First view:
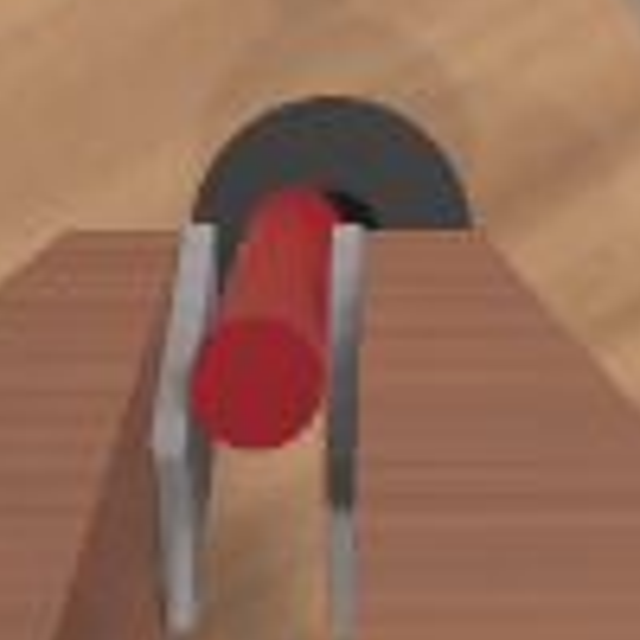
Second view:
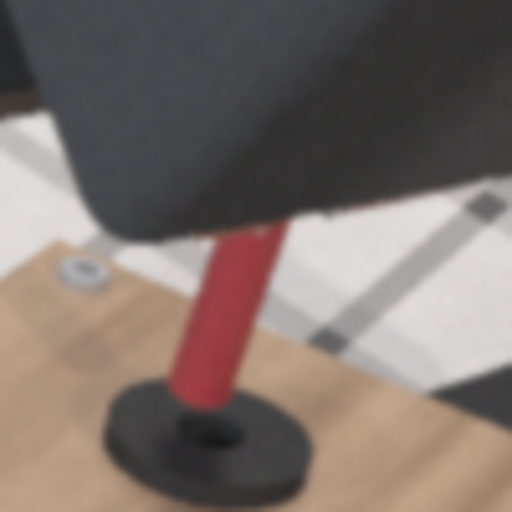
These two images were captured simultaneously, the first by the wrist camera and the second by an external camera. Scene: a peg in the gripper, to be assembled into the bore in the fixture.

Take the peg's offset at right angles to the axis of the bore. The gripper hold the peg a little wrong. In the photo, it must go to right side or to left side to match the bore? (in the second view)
Right side

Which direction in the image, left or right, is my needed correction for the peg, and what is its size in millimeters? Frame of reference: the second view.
Right, 1.8 mm

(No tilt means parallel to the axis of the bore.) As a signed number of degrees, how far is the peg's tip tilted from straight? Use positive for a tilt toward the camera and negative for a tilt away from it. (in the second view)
-12°

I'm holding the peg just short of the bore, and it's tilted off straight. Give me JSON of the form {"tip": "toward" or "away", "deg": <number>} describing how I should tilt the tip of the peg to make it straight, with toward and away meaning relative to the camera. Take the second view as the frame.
{"tip": "toward", "deg": 12}

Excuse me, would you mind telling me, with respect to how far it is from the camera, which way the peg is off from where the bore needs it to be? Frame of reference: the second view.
Too near the camera

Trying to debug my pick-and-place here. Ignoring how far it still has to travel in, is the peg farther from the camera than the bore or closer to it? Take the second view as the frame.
Closer

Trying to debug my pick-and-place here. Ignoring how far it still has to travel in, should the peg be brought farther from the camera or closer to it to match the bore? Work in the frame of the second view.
Farther

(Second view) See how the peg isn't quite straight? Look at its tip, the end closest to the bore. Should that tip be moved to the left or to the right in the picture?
Right

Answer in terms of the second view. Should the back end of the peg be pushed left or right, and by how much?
Left, 4°

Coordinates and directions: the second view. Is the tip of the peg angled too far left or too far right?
Too far left
